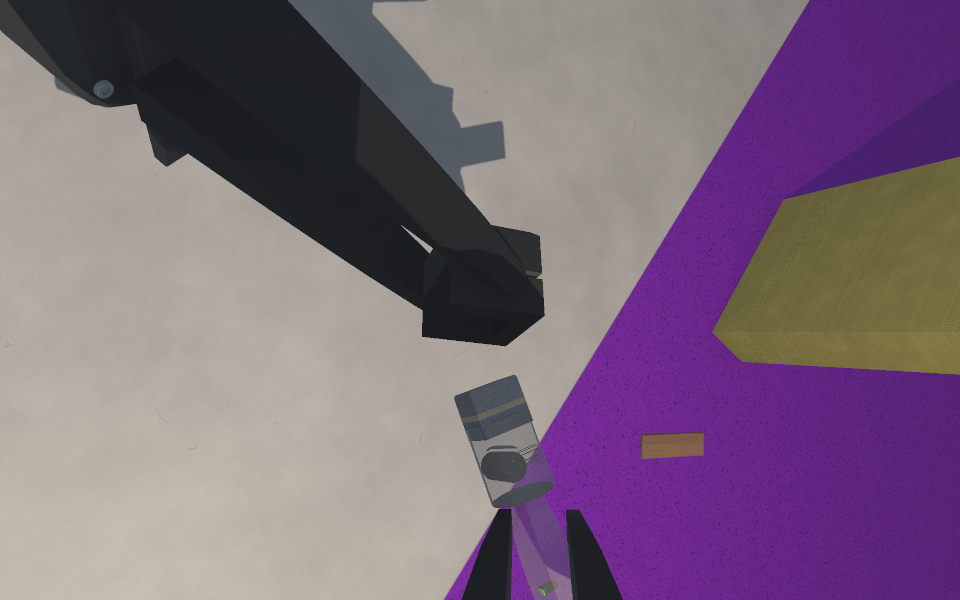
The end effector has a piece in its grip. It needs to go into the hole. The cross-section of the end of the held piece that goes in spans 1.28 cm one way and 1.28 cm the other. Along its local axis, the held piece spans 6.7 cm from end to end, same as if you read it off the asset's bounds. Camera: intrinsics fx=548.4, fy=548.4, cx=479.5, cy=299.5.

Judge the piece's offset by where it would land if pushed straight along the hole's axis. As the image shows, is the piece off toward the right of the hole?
Yes
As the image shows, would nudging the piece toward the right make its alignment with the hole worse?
Yes
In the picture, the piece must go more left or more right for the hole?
More left
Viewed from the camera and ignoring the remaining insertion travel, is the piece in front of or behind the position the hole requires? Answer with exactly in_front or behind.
behind
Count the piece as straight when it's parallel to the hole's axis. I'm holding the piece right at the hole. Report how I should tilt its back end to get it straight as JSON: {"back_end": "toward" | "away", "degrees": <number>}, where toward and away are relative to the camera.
{"back_end": "toward", "degrees": 16}
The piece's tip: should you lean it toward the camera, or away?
away
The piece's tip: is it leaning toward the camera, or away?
toward
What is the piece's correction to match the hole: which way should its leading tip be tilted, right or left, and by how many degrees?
Right, 19 degrees
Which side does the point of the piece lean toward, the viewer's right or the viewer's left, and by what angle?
The viewer's left, 19°
